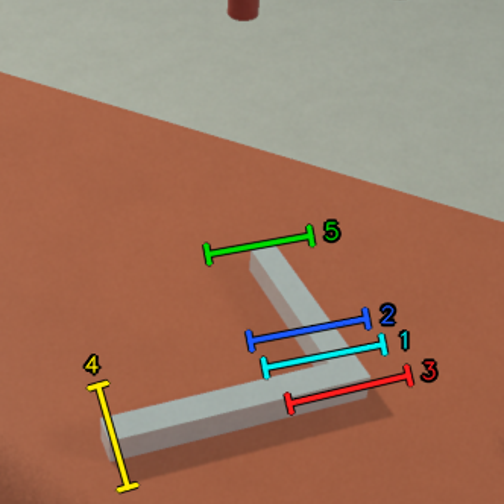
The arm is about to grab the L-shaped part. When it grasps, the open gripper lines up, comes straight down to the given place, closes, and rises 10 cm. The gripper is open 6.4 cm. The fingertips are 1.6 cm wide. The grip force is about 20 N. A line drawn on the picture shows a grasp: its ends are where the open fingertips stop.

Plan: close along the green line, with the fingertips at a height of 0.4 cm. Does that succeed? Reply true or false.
false
